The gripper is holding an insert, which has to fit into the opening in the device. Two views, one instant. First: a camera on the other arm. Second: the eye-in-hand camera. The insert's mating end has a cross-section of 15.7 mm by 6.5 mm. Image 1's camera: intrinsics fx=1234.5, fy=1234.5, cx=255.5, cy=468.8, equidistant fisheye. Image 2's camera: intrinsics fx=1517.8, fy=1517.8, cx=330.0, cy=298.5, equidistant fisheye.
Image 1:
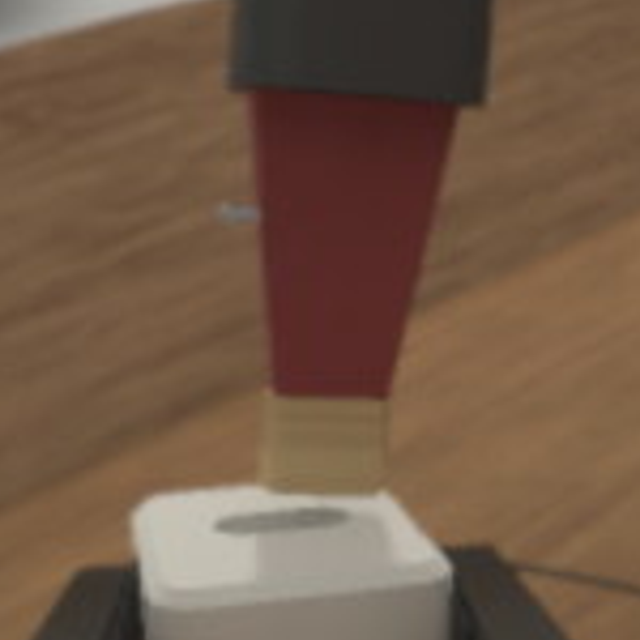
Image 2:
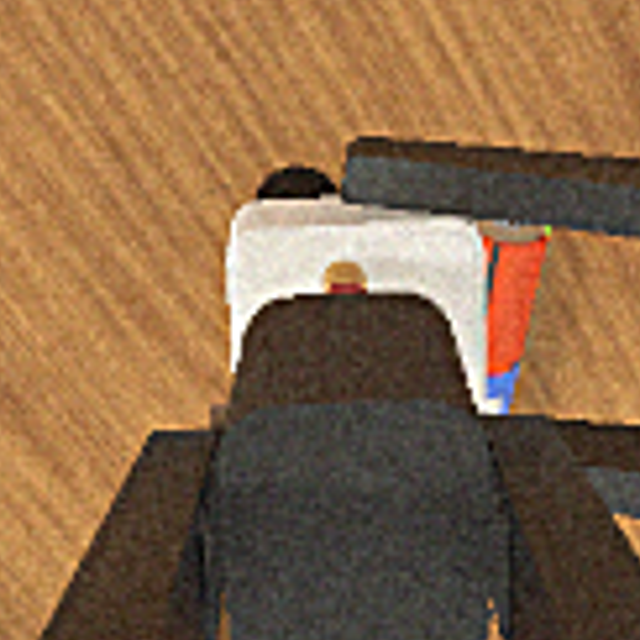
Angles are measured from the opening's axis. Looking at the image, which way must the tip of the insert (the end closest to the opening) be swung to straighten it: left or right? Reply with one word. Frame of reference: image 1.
right

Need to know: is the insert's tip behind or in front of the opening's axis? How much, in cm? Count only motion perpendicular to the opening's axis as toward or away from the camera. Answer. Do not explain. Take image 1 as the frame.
behind, 0.07 cm

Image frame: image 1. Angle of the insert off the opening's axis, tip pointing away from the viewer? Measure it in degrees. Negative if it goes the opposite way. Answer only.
-2

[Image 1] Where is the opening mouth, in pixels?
[282, 520]

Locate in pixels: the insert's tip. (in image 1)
[321, 489]

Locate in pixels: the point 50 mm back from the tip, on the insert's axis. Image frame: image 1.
[353, 80]

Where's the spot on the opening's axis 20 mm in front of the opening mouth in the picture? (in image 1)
[274, 362]

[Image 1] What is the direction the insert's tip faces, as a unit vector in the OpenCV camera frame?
[-0.07, 0.96, 0.25]

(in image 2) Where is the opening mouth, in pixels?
[345, 332]

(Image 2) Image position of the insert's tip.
[345, 310]

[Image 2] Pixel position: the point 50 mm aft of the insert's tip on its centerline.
[350, 414]

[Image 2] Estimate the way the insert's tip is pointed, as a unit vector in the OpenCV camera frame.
[0.00, -0.24, 0.97]

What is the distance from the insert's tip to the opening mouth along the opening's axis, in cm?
0.36 cm

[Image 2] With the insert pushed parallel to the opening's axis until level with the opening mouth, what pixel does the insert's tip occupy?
[345, 301]

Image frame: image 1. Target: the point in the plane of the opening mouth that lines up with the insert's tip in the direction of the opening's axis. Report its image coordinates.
[322, 516]
